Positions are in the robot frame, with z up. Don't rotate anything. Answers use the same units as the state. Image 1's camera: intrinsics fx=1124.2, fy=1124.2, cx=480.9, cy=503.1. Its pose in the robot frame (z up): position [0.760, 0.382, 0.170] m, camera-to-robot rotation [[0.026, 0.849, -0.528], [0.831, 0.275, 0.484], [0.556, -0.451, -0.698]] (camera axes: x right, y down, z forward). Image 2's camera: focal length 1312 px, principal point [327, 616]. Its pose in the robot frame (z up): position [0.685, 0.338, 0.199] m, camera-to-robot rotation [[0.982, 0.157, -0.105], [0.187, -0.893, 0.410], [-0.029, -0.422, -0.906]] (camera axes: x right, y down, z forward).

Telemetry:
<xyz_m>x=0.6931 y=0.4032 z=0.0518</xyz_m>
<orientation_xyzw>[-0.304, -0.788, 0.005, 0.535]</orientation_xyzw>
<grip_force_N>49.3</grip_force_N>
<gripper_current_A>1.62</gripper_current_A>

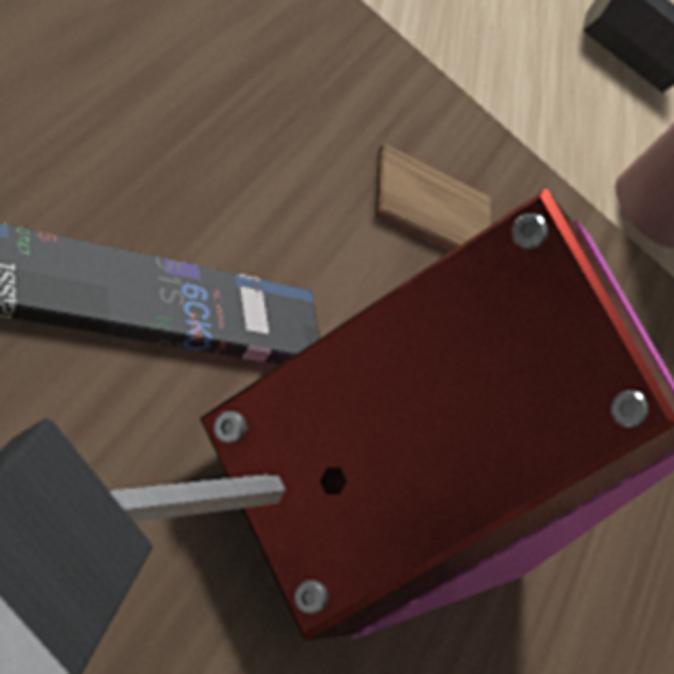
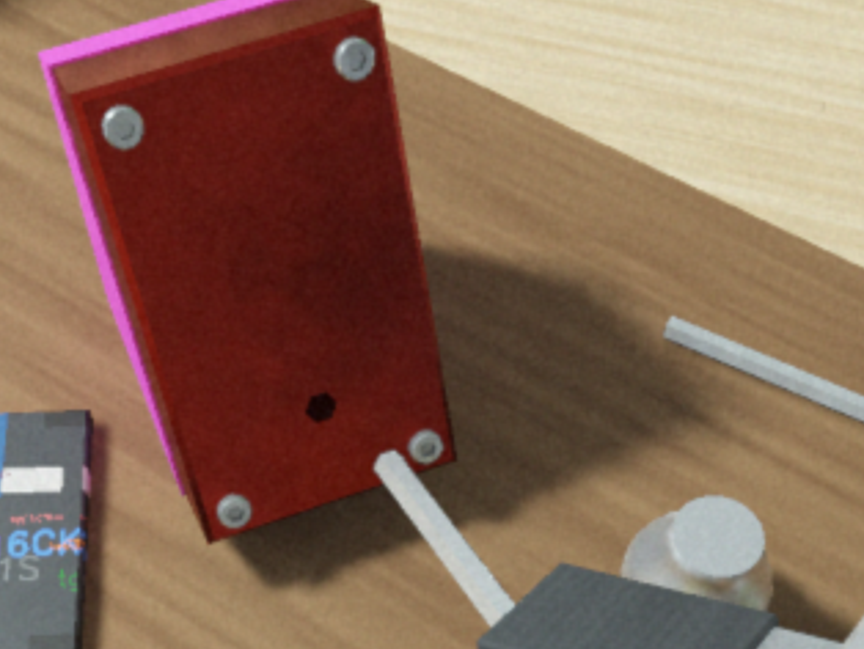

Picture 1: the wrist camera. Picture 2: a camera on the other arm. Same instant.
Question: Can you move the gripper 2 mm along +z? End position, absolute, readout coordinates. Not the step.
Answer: x=0.6931 y=0.4032 z=0.0538

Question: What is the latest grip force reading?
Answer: 49.3 N
